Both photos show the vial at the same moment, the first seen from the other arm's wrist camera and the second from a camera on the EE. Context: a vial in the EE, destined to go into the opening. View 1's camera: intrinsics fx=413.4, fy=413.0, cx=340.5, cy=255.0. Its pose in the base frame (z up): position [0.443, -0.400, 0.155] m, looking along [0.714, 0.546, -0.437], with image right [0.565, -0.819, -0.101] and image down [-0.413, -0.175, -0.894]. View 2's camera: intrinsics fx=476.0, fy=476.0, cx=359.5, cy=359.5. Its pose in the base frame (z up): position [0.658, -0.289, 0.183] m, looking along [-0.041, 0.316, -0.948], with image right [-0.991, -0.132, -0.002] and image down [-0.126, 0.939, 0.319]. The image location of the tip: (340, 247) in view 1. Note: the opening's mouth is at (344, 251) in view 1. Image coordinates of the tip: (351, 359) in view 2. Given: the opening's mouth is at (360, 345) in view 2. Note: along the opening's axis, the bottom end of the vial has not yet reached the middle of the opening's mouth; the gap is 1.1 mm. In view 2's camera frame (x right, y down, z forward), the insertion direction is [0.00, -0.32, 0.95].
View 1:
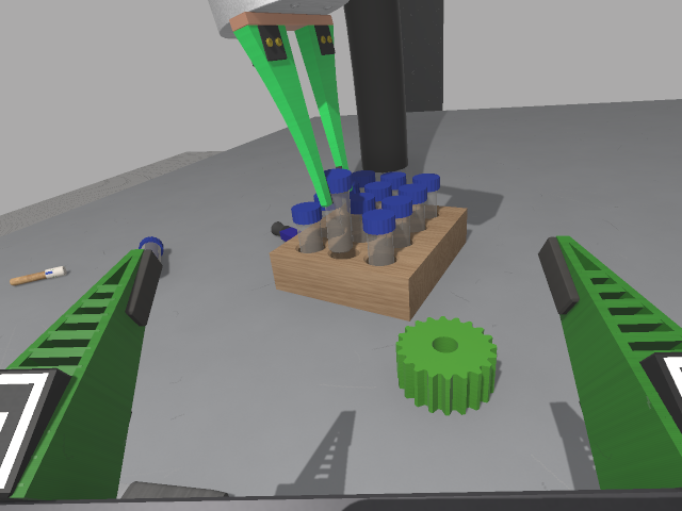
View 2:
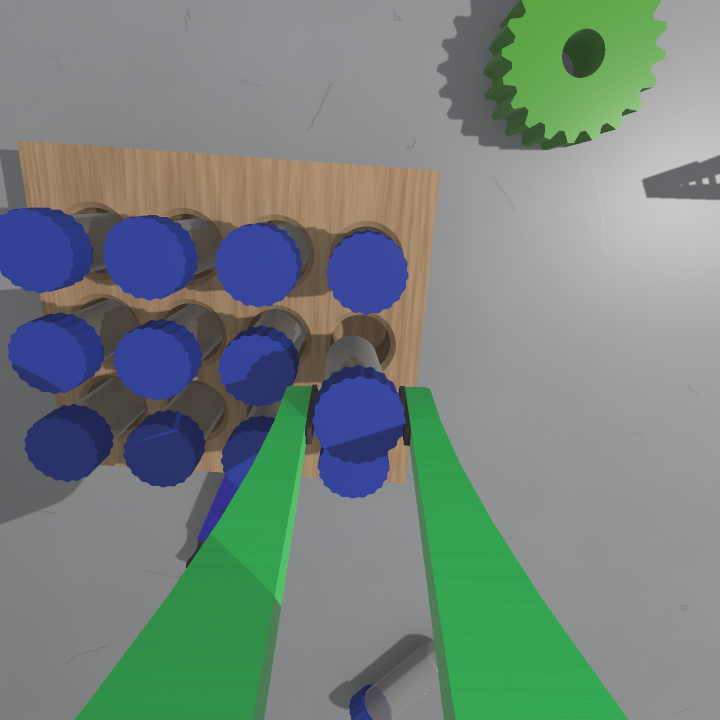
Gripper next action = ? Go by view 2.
Swing the vial's rear end 3 deg left and 4 deg farther from the camera, pivoting on its tip. Shift the vial 2.7 mm right and 4.6 mm closer to the camera. Then guide it straight in.
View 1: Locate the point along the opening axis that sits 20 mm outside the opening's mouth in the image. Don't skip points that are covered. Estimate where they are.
(341, 225)
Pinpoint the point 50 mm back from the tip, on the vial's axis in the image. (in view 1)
(335, 180)
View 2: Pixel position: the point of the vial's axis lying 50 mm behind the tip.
(358, 413)
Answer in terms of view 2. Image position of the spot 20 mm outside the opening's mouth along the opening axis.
(360, 365)
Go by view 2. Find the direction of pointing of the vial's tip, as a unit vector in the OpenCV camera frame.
[-0.05, -0.26, 0.97]
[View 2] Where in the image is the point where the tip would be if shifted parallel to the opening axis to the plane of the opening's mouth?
(351, 358)
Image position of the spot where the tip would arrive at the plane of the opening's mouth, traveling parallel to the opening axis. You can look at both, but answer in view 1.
(340, 249)
